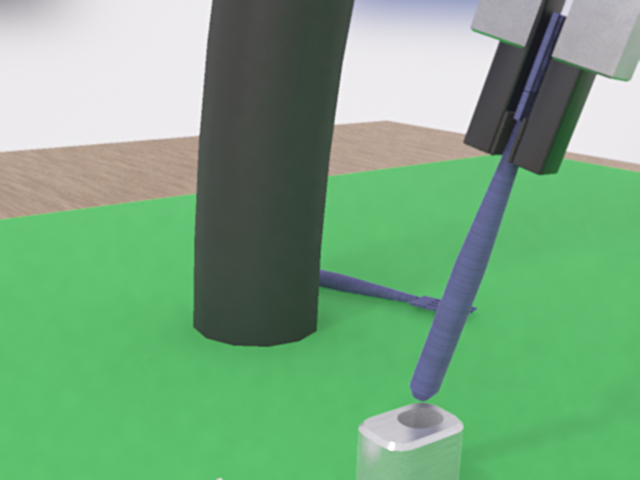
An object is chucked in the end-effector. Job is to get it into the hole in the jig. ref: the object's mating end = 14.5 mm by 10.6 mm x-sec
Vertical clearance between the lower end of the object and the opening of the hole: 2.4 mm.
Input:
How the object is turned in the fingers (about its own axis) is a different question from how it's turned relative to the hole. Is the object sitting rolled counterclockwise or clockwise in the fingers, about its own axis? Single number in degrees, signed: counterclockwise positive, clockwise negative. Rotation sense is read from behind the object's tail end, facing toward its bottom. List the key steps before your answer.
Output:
Across its bottom, its midline runs from (414, 392) to (427, 400)
Square in the fingers, that would run from (414, 392) to (427, 400)
So it's rolled about 0°
So: 0

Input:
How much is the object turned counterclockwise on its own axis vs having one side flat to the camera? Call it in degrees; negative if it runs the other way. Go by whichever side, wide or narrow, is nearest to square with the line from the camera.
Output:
-21

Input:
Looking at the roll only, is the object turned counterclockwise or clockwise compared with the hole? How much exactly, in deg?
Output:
Counterclockwise, 17 degrees

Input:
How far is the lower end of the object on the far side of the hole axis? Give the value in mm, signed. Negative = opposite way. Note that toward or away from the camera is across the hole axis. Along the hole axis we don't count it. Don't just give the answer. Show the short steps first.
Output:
Bottom at (421, 396), hole at (420, 418)
Gap along the axis ≈ 2.4 mm
Pushed straight in, it lands at (420, 401)
Its miss has a component of 16.3 px to the far side
Scale that way ≈ 1.13 px/mm
Offset = 16.3 / 1.13 = 14.4 mm
So: +14.4

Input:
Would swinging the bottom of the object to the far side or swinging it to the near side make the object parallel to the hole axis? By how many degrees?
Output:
Near side, 1 degree

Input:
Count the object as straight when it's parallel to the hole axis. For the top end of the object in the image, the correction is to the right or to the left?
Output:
left

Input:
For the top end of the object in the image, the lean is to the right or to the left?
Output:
right

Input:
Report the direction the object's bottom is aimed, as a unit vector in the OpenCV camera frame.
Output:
[-0.29, 0.91, 0.31]

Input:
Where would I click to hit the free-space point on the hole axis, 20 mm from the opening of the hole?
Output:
(423, 370)

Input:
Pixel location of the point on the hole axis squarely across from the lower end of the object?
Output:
(420, 412)

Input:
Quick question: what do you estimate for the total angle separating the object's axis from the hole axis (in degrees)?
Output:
15 degrees
